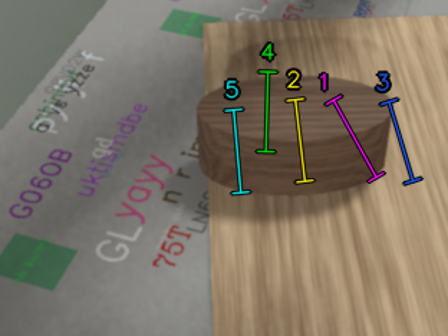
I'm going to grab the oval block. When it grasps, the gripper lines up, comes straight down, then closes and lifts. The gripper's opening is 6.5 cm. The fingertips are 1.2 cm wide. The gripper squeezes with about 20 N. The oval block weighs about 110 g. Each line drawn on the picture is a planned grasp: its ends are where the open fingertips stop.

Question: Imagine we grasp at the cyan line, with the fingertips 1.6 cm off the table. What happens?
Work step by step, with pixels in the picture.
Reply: Open fingertips: [233, 110] and [240, 192]
Way in: clear.
The fingers overlap it by 2.5 cm from their tips.
Width at the pads: 4.5 cm
Once gripped, the pads press on it about 15° from head-on.
Weight: about 110 g
Center of mass: [293, 134], 3.2 cm horizontally from the middle of where it's gripped
The pads can hold that.
Answer: It's held firmly, and lifts cleanly.
